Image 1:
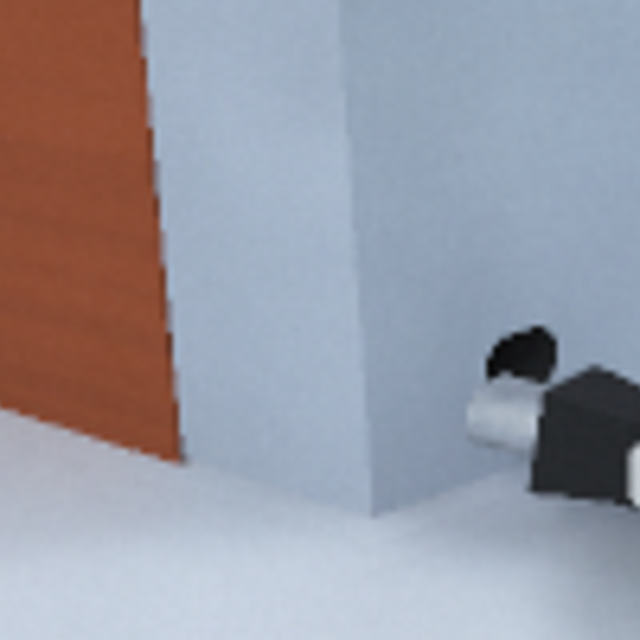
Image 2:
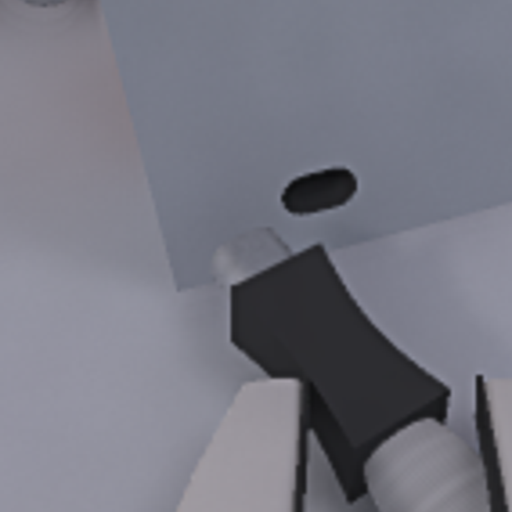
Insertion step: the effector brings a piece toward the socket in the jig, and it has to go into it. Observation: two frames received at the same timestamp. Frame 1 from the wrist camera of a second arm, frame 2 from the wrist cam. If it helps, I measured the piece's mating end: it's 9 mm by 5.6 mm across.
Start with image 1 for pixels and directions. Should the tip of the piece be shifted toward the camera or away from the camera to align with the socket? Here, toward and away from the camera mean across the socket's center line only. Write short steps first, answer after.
Image 1: tip at [486, 407], socket at [521, 363]
Image 2: tip at [242, 250], socket at [319, 191]
Let g be the gap along the axis, d the offset away from image 1's camera, and s the offset downward in image 1
s ≈ 4.8 mm
In image 1 it looks -2.1 mm out along the axis: 0.73 g + 0.68 d - 0.01 s = -2.1
In image 2 it looks -10.9 mm across the axis (right is positive): 0.83 d - 0.55 s = -10.9
Solving: g = 6.5 mm, d = -10.0 mm
Answer: away

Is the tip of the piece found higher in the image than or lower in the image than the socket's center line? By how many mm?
lower, 4.8 mm

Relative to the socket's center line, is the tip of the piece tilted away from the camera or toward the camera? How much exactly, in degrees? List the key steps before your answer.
If it were straight, the piece would be seen about 47° from end-on
It's seen about 68° from end-on
Its rear end leans 68 - 47 = 21° away from the camera, so its tip points toward the camera
Answer: toward, 21°
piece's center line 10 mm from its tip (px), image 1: [587, 434]
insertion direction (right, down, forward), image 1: [-0.66, -0.32, 0.68]
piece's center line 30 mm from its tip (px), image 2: [397, 443]
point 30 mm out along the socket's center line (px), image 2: [389, 375]
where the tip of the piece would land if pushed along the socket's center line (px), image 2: [233, 215]
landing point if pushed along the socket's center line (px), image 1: [437, 394]

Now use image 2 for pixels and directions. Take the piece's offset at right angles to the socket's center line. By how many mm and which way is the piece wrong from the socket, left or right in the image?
10.9 mm left

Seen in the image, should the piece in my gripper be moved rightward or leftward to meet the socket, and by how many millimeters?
Rightward, 10.9 mm
